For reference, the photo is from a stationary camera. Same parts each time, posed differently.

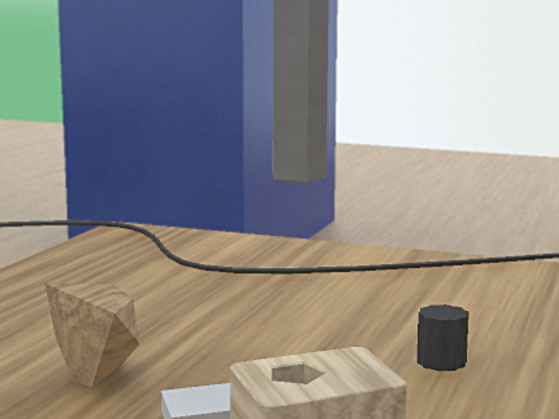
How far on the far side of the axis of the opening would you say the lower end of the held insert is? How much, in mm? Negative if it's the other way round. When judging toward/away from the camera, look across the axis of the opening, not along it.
0.0
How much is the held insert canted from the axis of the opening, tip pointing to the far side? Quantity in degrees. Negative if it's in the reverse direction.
0
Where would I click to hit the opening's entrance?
[295, 372]

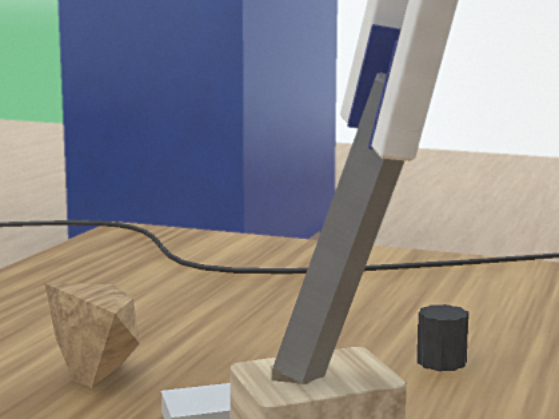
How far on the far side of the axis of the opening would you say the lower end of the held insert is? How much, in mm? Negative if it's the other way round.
-5.3
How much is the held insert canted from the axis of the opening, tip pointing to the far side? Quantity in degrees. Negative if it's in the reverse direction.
7
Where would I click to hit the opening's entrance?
[295, 372]

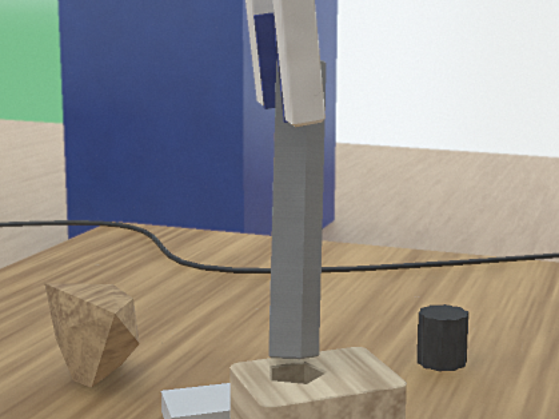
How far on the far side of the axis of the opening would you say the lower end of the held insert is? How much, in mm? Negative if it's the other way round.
4.6
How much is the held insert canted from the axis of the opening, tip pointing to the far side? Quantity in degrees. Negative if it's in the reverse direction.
-15
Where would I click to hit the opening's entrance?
[295, 372]

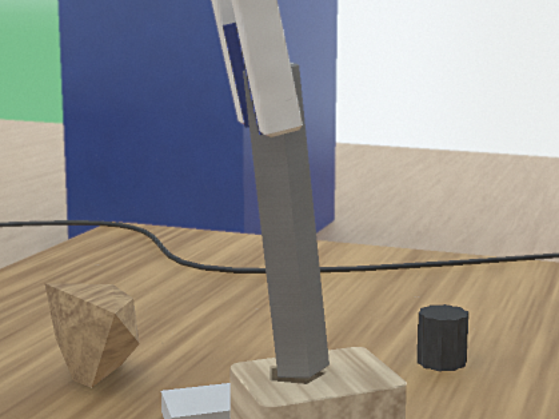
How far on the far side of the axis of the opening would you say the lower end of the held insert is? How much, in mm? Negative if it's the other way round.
-1.2
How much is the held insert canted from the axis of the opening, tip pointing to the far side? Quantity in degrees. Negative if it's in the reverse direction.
1
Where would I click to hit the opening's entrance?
[295, 372]

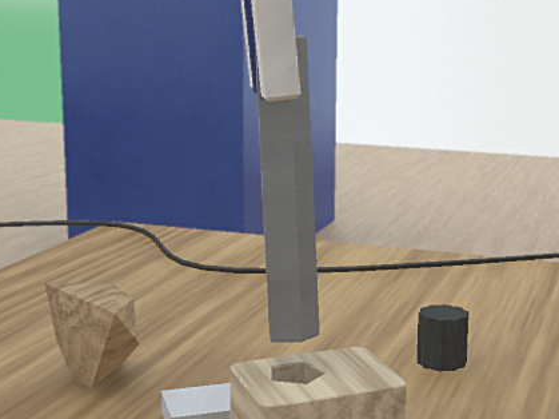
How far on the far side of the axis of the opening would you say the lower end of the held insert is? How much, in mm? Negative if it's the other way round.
7.5
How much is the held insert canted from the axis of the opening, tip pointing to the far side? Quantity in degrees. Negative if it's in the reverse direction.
-7
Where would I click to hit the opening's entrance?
[295, 372]

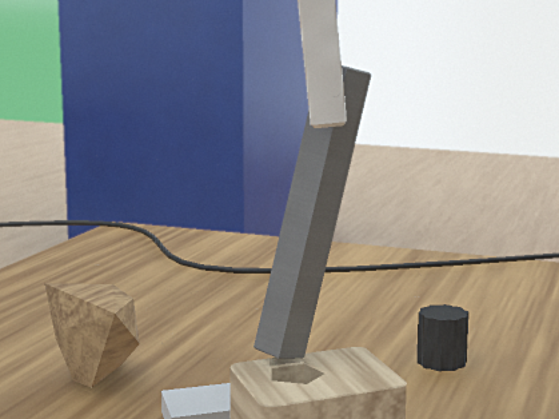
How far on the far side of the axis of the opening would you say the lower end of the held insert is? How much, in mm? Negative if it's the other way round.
15.0
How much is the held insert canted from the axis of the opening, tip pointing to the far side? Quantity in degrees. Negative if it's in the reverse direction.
-5
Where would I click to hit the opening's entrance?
[295, 372]

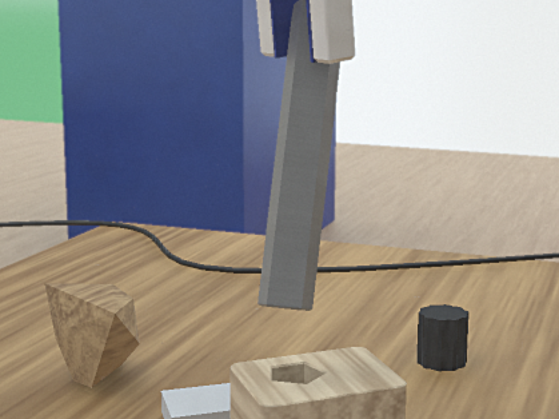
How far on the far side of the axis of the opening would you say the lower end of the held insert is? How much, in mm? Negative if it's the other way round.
-6.9
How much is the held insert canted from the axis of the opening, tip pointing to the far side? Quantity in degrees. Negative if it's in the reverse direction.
-18
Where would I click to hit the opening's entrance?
[295, 372]

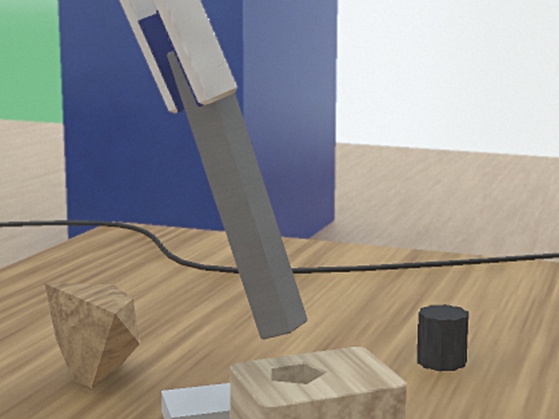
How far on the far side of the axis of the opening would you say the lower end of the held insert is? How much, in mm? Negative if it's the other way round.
15.6
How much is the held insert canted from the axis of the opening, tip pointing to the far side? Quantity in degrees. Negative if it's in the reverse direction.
-5
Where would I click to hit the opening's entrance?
[295, 372]
